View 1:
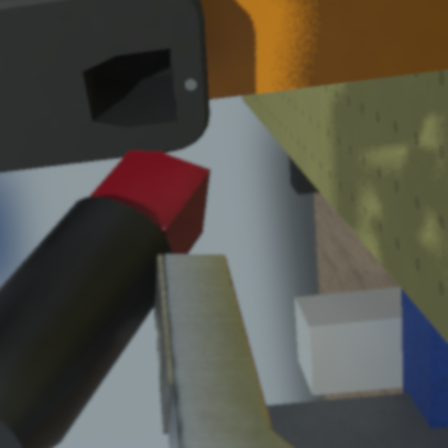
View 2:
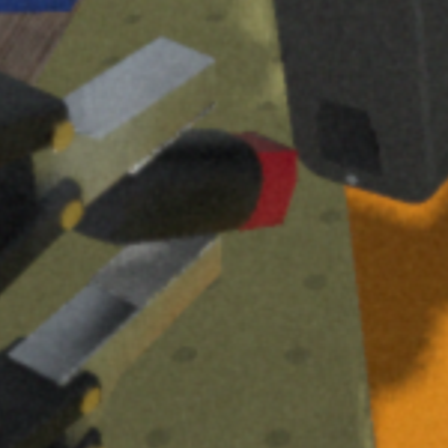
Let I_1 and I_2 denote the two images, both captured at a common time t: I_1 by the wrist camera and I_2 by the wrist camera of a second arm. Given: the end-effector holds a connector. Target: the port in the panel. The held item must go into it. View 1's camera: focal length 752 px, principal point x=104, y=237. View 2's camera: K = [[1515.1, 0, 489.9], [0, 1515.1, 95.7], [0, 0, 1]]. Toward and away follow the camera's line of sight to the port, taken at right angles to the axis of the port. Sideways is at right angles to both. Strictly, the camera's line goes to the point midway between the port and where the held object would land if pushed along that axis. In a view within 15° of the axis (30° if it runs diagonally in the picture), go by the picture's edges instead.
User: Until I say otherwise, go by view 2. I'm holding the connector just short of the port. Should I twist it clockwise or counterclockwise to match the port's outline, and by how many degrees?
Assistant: Counterclockwise, 9 degrees.
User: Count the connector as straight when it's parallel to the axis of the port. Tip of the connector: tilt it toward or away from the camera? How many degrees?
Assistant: Toward, 25°
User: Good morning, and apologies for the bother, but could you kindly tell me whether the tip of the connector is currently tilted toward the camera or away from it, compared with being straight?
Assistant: Away
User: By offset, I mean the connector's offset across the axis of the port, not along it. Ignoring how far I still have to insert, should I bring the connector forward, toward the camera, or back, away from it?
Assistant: I should bring it forward.
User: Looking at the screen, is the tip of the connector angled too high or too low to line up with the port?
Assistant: Too low
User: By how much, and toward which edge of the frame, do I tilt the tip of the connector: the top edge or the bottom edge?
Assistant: 19° toward the top edge
